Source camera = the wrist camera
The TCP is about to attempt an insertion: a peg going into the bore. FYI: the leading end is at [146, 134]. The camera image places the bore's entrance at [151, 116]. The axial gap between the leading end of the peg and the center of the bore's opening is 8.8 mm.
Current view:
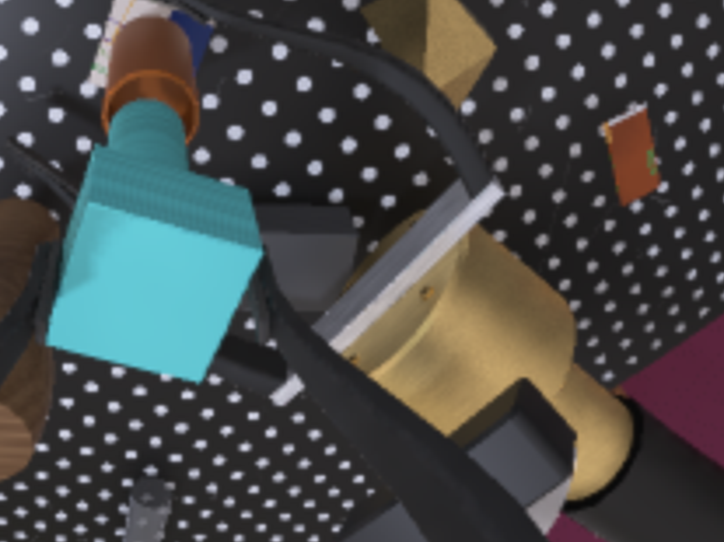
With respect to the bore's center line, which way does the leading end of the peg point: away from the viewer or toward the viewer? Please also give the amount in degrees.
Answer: away, 1°

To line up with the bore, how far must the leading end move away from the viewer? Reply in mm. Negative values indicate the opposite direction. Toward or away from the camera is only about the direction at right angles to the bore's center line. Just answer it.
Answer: -1.5
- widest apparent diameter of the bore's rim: 88 px
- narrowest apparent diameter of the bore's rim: 80 px
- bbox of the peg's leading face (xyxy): [109, 99, 184, 168]
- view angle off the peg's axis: 23°
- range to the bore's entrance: 21.7 cm
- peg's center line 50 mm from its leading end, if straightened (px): [145, 233]
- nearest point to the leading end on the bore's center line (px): [151, 129]
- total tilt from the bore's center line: 1°
